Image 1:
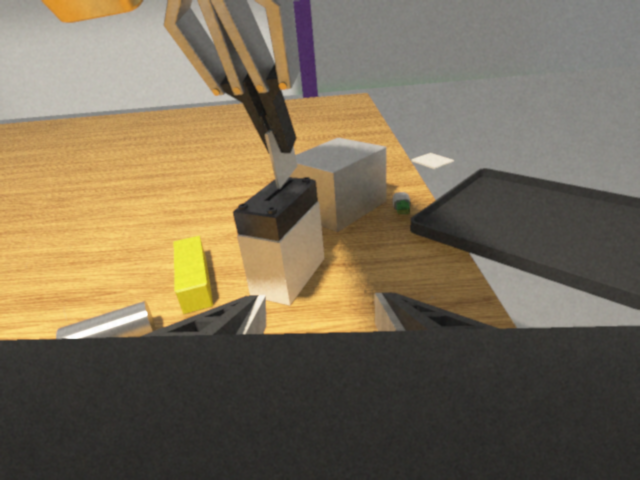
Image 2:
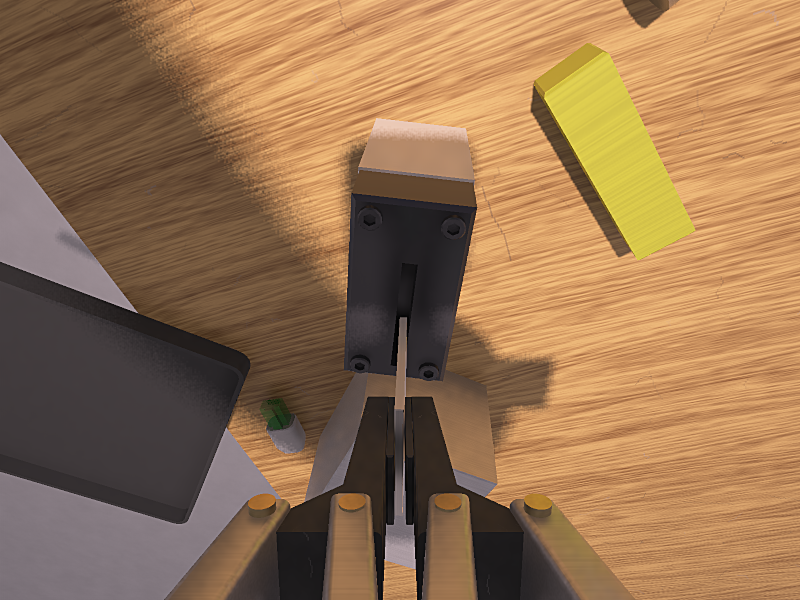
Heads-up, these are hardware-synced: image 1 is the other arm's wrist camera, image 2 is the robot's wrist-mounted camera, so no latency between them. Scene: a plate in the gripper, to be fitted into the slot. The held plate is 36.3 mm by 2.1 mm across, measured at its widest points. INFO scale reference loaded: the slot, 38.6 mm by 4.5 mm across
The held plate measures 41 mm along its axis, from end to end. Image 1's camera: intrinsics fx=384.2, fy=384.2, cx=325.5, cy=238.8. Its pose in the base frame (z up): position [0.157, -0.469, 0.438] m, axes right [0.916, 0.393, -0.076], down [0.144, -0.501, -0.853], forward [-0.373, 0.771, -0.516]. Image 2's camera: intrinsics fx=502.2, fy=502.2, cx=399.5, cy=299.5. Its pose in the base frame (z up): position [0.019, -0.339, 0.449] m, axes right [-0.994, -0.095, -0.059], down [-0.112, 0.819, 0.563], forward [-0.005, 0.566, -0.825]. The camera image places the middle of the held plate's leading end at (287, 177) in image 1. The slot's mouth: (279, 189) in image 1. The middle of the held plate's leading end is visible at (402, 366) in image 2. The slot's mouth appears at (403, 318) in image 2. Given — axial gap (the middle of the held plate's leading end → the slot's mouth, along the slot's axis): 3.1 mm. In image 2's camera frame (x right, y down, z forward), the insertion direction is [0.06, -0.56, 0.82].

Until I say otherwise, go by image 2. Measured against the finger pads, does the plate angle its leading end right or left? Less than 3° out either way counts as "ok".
ok
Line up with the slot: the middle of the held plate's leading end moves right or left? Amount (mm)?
left, 1 mm
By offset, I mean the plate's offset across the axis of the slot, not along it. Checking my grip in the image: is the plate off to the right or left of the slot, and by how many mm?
Right, 1 mm
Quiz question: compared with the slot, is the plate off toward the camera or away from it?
Away from it
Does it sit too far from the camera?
Yes.
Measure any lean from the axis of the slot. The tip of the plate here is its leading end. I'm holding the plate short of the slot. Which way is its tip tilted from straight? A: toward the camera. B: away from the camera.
B
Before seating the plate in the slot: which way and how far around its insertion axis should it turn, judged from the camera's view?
clockwise 5°
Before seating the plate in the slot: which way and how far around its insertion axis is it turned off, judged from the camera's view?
counterclockwise 5°
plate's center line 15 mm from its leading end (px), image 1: (284, 158)
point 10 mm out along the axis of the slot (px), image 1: (278, 176)
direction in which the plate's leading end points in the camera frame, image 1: [0.13, 0.80, 0.58]
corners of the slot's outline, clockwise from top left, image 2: (402, 262), (417, 264), (404, 367), (390, 365)
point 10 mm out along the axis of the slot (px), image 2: (401, 339)
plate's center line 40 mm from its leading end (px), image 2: (398, 463)
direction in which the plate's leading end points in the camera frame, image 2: [0.03, -0.48, 0.87]
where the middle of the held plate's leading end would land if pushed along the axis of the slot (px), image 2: (403, 359)
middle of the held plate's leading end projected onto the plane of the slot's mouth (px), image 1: (288, 180)
